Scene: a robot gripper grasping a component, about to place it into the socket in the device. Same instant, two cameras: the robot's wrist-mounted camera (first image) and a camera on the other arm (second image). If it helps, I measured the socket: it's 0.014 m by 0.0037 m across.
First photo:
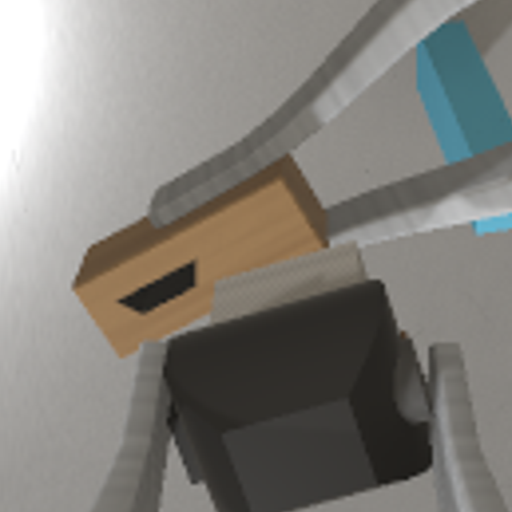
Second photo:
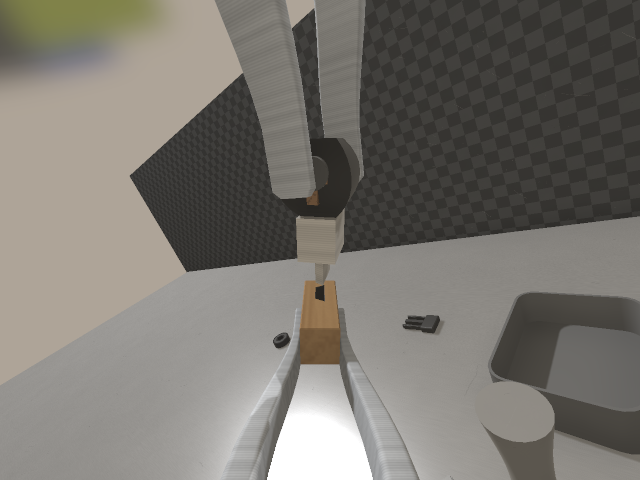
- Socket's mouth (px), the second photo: (319, 292)
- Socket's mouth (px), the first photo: (162, 290)

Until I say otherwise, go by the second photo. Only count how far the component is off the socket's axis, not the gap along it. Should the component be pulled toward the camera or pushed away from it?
pushed
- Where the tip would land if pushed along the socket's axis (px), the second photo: (322, 327)
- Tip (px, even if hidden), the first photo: (298, 268)
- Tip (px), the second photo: (322, 277)
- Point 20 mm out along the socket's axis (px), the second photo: (319, 250)

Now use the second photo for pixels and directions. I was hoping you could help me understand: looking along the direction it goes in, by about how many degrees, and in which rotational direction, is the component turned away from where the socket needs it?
12° clockwise

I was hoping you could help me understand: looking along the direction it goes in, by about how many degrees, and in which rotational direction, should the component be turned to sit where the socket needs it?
12° counterclockwise

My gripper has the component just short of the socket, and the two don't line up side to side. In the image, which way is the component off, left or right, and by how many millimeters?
Right, 1.0 mm
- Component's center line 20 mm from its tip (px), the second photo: (322, 220)
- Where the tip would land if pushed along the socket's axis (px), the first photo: (298, 212)
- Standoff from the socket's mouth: 20.0 mm
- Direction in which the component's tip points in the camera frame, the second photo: [0.01, 0.95, 0.33]

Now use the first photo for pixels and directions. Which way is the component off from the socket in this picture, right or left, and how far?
Right, 19.4 mm

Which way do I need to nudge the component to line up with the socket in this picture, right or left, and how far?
Left, 19.4 mm
